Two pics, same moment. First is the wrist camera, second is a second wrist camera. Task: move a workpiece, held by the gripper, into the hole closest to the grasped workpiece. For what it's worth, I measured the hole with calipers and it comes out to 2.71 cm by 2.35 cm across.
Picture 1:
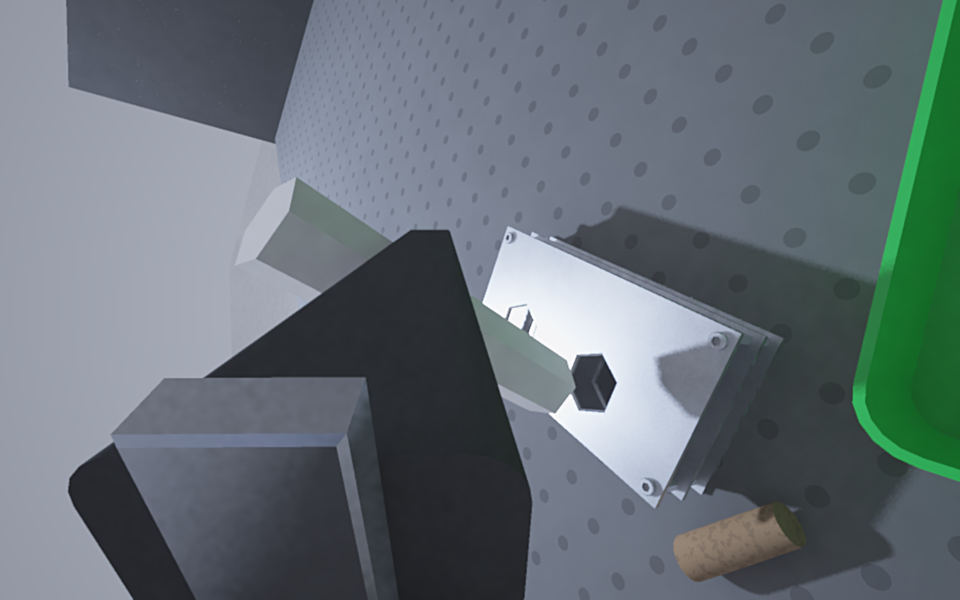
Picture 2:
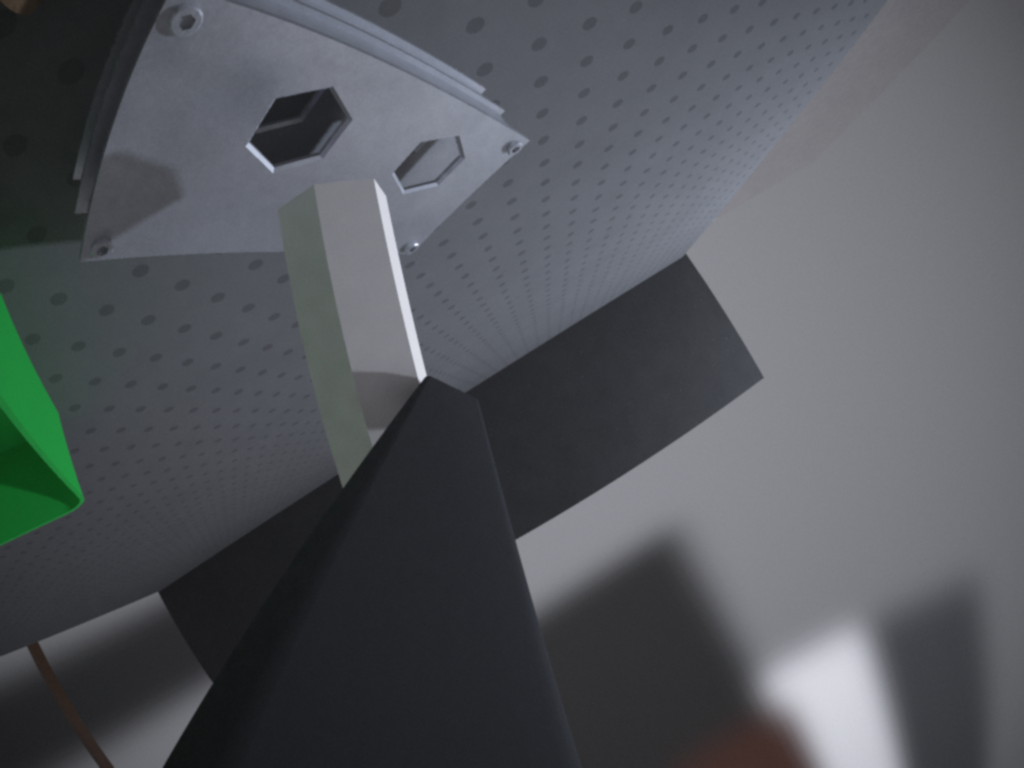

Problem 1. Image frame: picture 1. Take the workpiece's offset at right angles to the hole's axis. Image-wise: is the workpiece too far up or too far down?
Too far down

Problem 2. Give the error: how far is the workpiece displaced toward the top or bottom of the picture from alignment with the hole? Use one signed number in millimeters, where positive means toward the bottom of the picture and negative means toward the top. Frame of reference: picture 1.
+1 mm

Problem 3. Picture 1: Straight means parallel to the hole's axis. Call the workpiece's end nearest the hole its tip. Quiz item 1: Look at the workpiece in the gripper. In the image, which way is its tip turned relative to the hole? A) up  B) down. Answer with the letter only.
B

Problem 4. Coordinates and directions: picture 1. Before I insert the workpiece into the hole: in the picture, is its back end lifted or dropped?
Lifted

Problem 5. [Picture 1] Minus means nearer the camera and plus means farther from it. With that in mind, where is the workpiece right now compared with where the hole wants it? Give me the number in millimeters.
-1 mm

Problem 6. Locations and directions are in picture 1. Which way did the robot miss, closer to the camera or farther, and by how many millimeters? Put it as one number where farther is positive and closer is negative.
-1 mm

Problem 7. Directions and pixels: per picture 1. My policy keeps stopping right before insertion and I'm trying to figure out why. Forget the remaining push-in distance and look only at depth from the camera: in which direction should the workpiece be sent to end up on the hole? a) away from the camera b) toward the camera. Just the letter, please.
a

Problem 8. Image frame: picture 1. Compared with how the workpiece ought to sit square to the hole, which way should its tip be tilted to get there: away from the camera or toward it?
Toward it

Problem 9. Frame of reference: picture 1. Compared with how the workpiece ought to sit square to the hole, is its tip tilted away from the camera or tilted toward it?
Away from the camera

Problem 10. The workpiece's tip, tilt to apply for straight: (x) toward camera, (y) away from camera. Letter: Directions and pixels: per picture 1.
x
